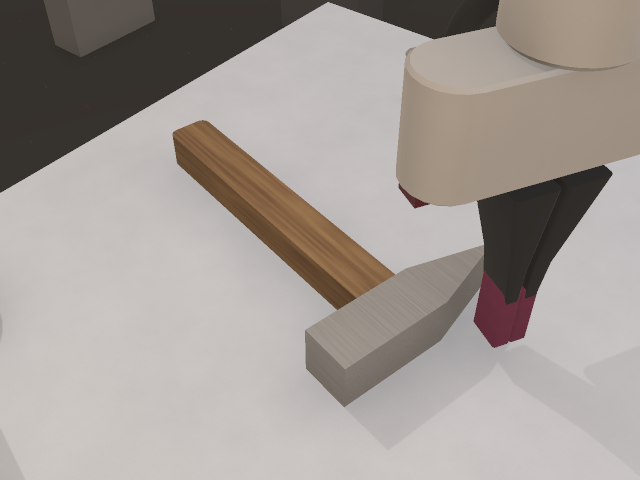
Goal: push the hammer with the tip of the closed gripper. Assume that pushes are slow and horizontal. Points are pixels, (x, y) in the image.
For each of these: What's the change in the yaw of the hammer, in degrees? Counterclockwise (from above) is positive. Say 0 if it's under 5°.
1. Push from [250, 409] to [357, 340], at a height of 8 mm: 0
